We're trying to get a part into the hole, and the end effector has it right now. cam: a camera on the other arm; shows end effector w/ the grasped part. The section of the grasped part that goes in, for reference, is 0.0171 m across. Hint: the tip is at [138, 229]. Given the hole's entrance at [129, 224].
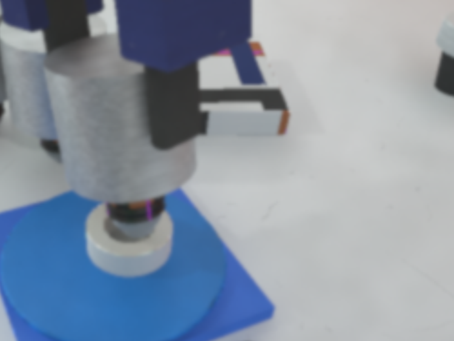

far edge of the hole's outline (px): [129, 208]
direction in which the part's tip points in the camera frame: [0.11, 0.83, 0.55]
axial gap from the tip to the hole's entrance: 1.1 mm
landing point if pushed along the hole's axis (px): [138, 231]
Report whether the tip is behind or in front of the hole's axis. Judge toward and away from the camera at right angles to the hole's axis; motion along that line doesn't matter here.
in front
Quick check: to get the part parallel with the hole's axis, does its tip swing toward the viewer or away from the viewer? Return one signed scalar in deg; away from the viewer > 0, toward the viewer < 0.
9
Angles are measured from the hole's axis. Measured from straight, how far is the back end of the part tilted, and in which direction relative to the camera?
9°, away from the camera
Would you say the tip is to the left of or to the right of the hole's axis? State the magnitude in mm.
3.3 mm right
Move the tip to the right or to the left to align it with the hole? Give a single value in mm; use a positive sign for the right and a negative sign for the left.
-3.3
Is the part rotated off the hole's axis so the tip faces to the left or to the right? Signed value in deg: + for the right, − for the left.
7
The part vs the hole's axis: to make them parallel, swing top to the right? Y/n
yes
